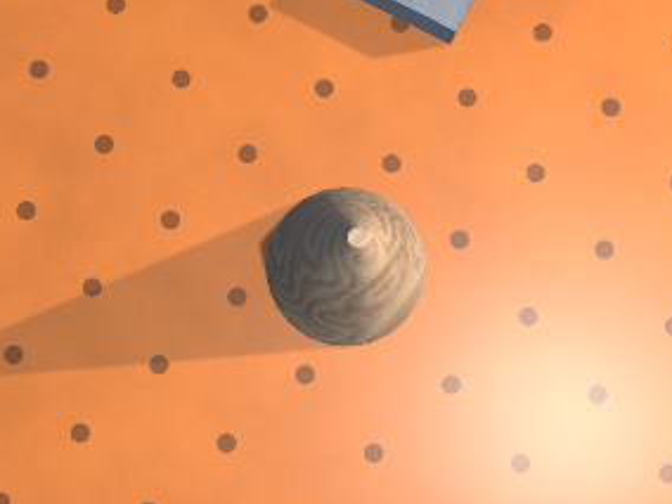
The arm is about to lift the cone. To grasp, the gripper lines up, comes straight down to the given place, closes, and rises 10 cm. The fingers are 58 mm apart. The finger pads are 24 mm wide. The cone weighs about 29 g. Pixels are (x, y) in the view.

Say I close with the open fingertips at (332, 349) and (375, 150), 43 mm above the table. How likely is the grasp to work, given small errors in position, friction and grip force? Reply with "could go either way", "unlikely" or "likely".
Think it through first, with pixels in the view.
Way in: clear.
The fingers overlap it by 22 mm from their tips.
Width at the pads: 19 mm
Once gripped, the pads press on it about 20° from head-on.
Weight: about 29 g
Center of mass: (348, 259), 0 mm horizontally from the middle of where it's gripped
The pads can hold that.
Answer: likely
